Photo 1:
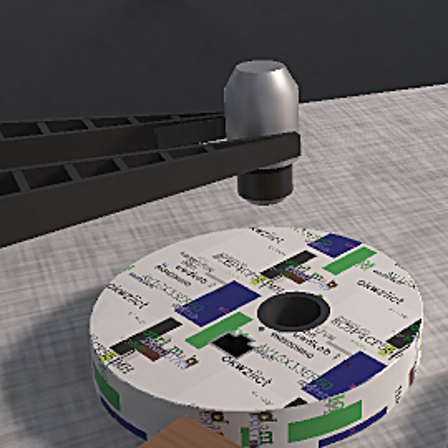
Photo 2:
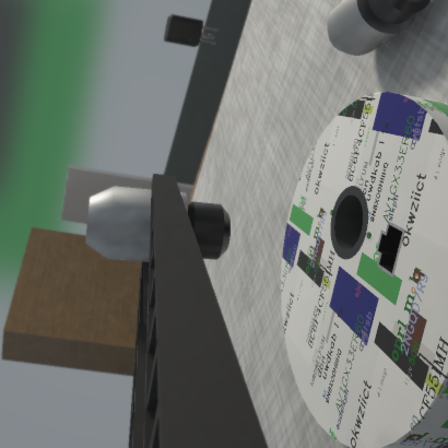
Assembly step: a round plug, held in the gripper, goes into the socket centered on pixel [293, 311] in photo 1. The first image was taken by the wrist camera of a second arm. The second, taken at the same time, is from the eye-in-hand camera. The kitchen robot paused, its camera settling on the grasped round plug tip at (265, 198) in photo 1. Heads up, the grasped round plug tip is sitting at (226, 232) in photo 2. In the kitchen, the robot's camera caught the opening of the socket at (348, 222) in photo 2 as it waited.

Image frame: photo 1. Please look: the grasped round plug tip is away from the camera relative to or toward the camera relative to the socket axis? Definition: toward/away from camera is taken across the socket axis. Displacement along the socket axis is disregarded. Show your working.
Photo 1: tip at (265, 198), socket at (293, 311)
Photo 2: tip at (226, 232), socket at (348, 222)
Let g be the gap along the axis, d the offset away from photo 1's camera, and s the offset to the right in photo 1
s ≈ -8.6 mm
In photo 1 it looks 35.6 mm out along the axis: 0.83 g + 0.55 d + 0.01 s = 35.6
In photo 2 it looks 9.2 mm across the axis (down is positive): 0.59 d - 0.81 s = 9.2
Solving: g = 40.5 mm, d = 3.8 mm
Final answer: Away

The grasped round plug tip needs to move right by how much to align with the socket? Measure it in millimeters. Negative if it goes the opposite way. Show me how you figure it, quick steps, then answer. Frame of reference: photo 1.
Tip at (265, 198), socket at (293, 311)
Gap along the axis ≈ 40.2 mm
Pushed straight in, it lands at (267, 306)
Its miss has a component of 26.4 px left
Scale that way ≈ 3.07 px/mm
Offset = 26.4 / 3.07 = 8.6 mm
Final answer: 8.6

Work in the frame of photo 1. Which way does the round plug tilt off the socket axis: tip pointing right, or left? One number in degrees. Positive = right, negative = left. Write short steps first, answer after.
Tip at (265, 198)
30 mm back along its center line: (262, 107)
If it were straight, that would be at (264, 110)
The difference has a component of 2.7 px left
At about 3.33 px/mm, that's 2.7 / 3.33 = 0.8 mm
Its back end leans asin(0.8 / 30) = 2° that way, so its tip points right
Final answer: 2

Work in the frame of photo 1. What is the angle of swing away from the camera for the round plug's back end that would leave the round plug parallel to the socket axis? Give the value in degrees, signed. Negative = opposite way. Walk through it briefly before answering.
If it were straight, the round plug would be seen about 63° from end-on
It's seen about 67° from end-on
Its back end leans 67 - 63 = 4° away from the camera, so its tip points toward the camera
Final answer: -4
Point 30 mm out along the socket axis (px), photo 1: (293, 231)
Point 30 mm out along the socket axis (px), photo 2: (259, 207)
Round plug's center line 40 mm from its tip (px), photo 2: (98, 220)
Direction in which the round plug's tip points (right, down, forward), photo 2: [0.99, 0.10, 0.05]
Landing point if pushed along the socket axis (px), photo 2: (347, 251)

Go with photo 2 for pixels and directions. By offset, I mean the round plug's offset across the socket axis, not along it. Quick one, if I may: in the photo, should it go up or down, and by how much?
Up, 9.3 mm

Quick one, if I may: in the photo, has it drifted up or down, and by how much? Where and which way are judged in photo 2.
Down, 9.3 mm

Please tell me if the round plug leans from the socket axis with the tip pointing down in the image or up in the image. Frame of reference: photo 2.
Up
